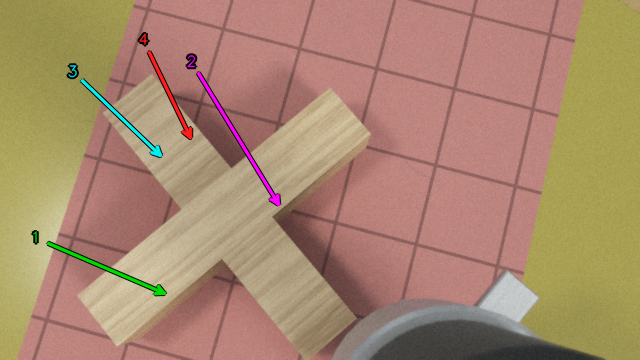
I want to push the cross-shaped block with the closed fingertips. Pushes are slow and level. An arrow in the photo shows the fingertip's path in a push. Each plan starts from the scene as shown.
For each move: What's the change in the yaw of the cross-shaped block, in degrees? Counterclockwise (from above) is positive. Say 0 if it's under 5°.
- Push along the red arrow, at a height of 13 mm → 0
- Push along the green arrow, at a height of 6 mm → 23
